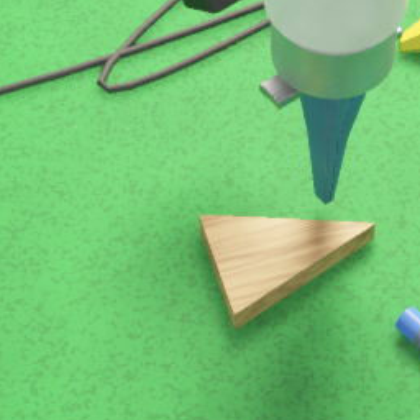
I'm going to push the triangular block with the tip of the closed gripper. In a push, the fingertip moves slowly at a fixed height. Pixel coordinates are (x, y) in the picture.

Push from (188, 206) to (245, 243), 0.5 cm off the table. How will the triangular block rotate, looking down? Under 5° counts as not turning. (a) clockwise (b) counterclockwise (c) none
b
